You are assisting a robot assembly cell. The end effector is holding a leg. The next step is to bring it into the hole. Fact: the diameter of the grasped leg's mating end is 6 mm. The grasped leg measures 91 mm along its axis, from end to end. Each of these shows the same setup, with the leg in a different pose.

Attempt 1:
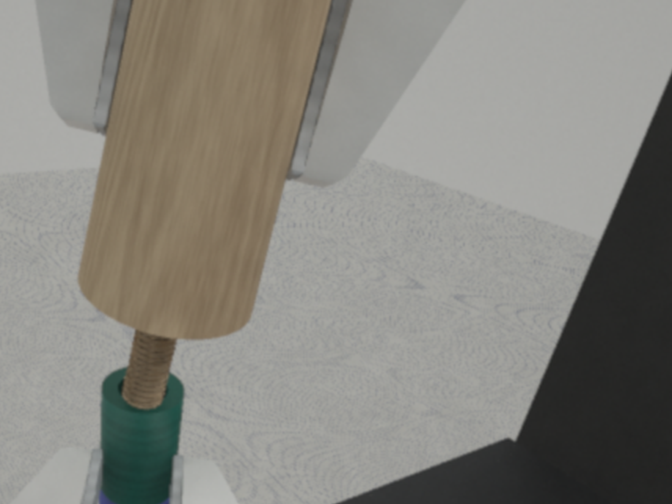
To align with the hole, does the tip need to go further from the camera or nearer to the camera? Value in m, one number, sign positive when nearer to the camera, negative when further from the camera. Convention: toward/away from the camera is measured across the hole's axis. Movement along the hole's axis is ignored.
-0.0028
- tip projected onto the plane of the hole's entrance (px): (142, 399)

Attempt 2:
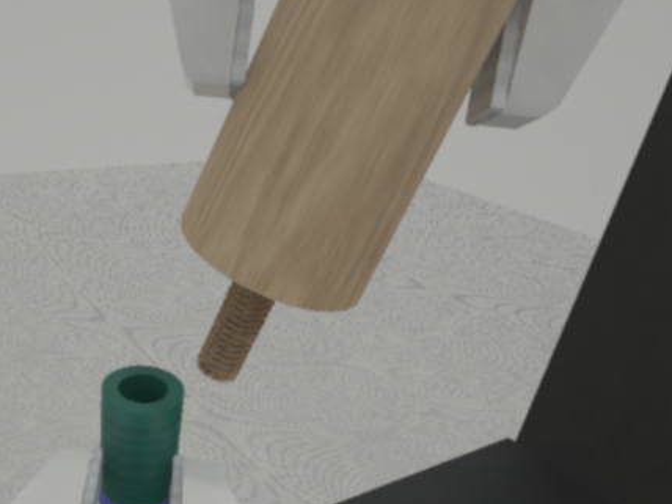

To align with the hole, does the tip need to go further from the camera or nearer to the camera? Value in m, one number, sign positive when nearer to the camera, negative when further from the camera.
-0.0066
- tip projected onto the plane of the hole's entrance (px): (208, 422)

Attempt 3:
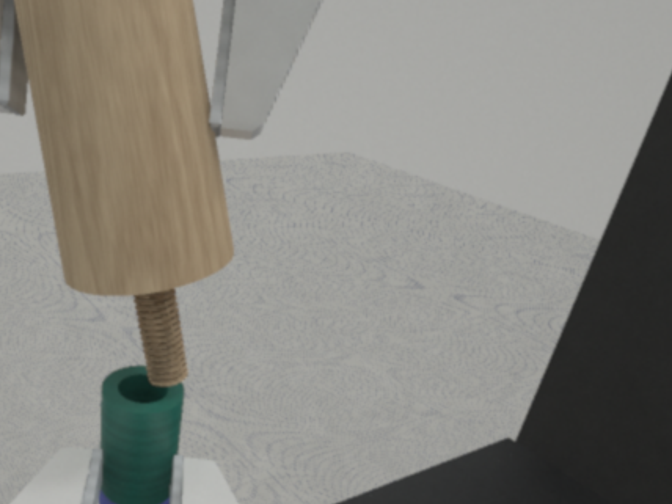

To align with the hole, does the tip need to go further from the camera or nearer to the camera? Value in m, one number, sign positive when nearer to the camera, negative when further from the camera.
-0.0001
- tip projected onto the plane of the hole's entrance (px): (167, 390)

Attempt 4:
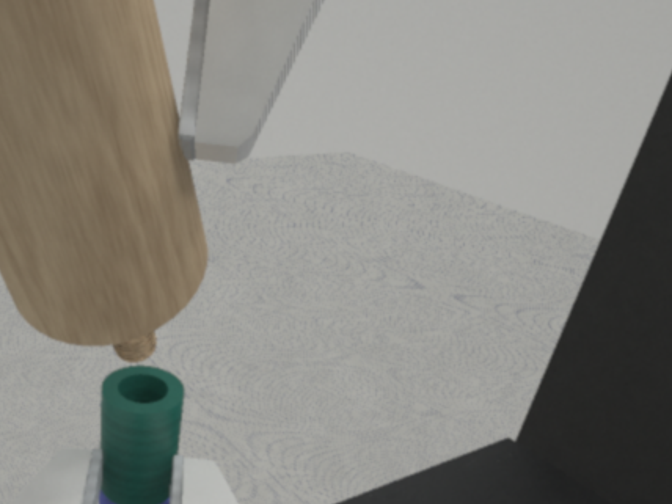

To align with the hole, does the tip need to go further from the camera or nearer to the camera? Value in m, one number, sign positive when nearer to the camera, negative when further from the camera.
-0.0033
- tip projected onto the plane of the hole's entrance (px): (132, 401)
